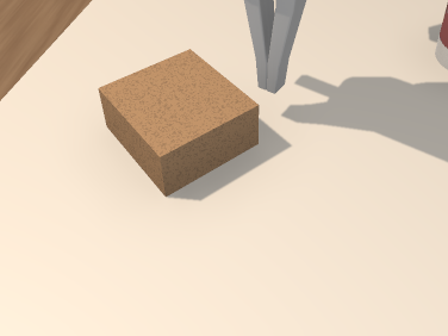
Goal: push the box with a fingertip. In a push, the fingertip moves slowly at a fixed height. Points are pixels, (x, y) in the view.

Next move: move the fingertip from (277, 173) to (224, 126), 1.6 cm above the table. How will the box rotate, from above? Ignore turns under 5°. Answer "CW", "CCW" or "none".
CCW
